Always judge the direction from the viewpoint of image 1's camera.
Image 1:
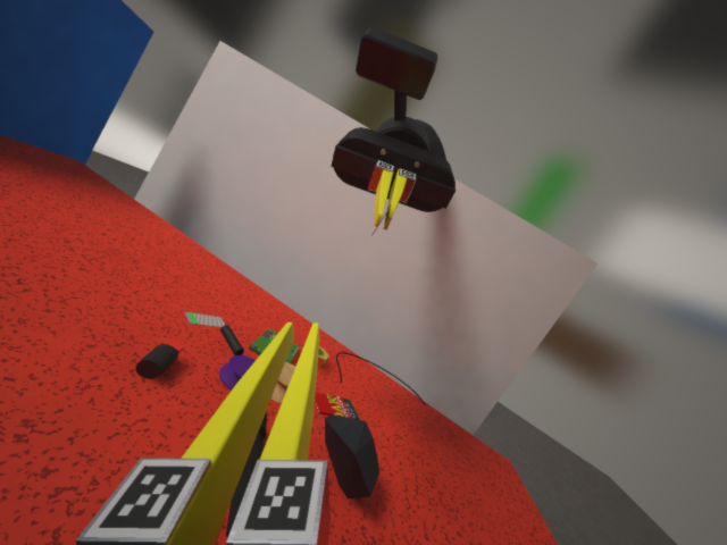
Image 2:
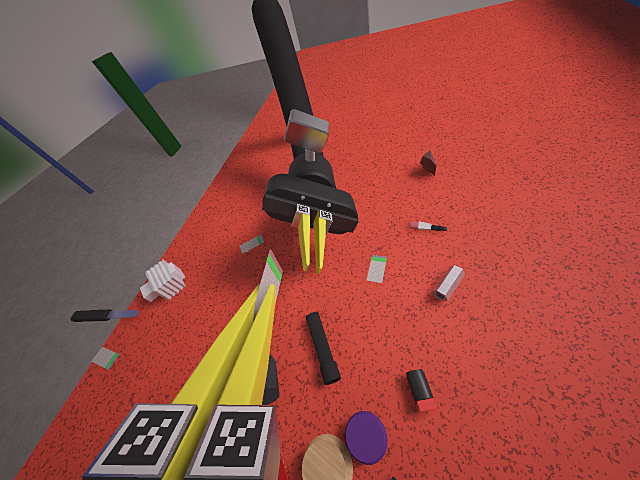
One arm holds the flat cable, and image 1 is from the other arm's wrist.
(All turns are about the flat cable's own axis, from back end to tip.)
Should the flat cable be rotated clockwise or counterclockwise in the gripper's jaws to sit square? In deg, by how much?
Counterclockwise, 13°
